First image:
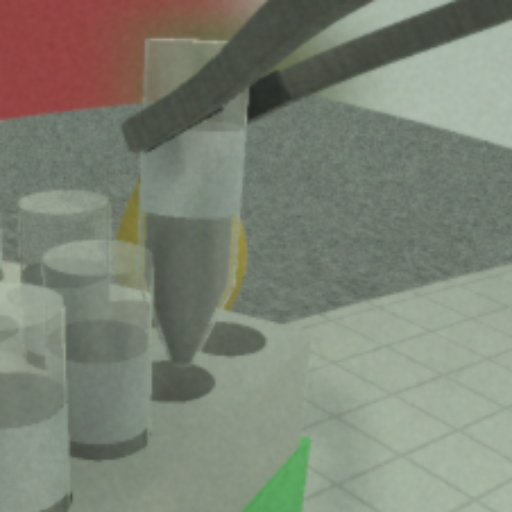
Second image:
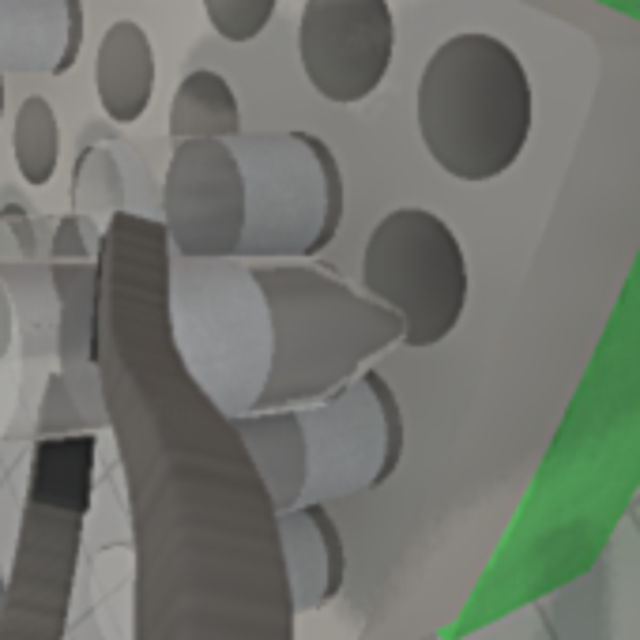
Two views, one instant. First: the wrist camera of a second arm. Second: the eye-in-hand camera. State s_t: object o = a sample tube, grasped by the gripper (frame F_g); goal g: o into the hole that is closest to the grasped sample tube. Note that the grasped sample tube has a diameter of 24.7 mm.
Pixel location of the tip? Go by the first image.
(181, 363)
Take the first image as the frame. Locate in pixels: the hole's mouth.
(168, 380)
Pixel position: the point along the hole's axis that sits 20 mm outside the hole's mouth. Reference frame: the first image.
(170, 312)
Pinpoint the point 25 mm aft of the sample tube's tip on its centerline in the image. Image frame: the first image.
(186, 271)
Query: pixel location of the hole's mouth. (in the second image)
(412, 277)
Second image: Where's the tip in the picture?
(395, 325)
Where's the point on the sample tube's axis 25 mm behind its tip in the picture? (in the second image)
(294, 333)
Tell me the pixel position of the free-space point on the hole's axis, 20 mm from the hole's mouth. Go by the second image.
(336, 288)
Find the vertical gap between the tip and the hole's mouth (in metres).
0.0090
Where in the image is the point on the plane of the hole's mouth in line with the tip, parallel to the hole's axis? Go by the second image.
(427, 319)
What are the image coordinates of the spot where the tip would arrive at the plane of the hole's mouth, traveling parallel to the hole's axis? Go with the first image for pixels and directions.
(180, 393)
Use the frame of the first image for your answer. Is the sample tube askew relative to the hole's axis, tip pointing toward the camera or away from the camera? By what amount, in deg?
4° toward
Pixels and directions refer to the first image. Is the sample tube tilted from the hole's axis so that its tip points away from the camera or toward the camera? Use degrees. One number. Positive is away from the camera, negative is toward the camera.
-4
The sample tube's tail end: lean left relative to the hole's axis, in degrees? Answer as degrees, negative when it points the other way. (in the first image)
-1
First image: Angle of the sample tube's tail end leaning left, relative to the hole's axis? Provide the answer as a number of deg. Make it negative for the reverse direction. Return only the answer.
-1
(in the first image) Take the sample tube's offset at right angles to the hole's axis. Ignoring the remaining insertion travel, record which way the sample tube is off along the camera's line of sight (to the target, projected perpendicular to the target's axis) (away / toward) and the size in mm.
Toward, 7.6 mm
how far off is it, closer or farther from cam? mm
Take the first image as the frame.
closer, 7.6 mm
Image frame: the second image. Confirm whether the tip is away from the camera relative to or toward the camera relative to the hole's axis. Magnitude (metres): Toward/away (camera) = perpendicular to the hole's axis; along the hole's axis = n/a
0.0020 m toward
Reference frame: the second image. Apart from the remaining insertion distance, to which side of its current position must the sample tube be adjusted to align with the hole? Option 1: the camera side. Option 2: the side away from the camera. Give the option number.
2
